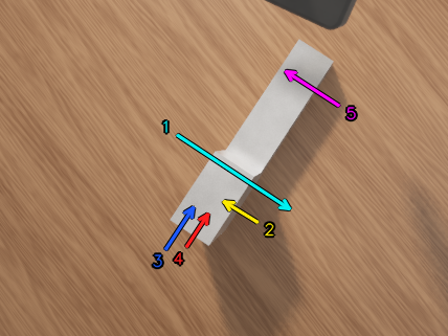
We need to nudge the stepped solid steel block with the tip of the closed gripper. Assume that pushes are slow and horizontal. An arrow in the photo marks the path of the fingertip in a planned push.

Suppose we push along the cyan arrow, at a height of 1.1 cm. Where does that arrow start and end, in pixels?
From (177, 135) to (289, 208)

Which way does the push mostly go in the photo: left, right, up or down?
right

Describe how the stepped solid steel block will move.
It slides, and turns counterclockwise by about 40° (seen from above).
